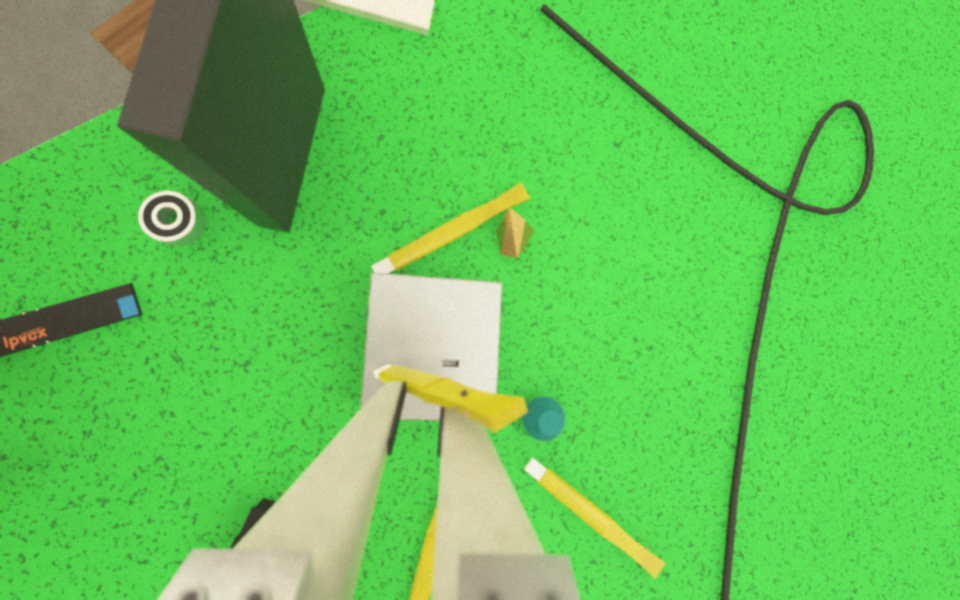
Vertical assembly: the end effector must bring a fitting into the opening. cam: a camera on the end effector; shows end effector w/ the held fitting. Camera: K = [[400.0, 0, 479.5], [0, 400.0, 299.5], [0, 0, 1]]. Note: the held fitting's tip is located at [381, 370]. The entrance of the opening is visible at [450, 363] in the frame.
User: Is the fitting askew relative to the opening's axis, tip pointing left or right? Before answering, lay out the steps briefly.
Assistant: Tip at [381, 370]
50 mm back along its center line: [430, 387]
If it were straight, that would be at [369, 384]
The difference has a component of 60.9 px right
At about 3.28 px/mm, that's 60.9 / 3.28 = 18.6 mm
Its tail end leans asin(18.6 / 50) = 22° that way, so its tip points left
Answer: Left
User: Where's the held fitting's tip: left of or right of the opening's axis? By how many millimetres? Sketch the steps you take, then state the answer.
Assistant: Tip at [381, 370], opening at [450, 363]
Gap along the axis ≈ 9.8 mm
Pushed straight in, it lands at [383, 368]
Its miss has a component of 67.4 px left
Scale that way ≈ 2.22 px/mm
Offset = 67.4 / 2.22 = 30.4 mm
Answer: Left, 30.4 mm
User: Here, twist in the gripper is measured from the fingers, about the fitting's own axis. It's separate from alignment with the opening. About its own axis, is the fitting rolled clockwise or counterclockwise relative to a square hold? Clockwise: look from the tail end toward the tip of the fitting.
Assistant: Counterclockwise
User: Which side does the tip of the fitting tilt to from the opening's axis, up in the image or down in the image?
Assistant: Up
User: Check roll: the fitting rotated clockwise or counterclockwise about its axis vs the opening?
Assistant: Counterclockwise
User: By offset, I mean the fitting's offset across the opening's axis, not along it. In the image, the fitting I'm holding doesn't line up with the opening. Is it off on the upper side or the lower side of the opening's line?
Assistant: lower
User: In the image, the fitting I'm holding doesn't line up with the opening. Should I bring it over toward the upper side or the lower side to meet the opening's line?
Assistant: upper
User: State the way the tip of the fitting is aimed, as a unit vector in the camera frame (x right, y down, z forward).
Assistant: [-0.52, 0.04, 0.85]
